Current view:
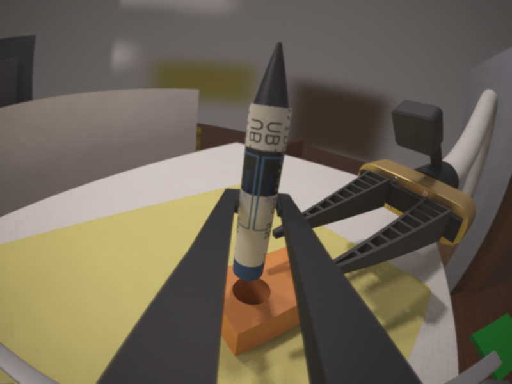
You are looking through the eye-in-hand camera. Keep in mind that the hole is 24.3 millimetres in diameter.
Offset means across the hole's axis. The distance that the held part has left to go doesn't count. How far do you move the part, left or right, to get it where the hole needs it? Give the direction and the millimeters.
4 mm right

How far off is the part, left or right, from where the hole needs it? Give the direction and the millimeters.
4 mm left

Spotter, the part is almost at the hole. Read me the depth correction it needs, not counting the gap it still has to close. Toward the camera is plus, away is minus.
+2 mm
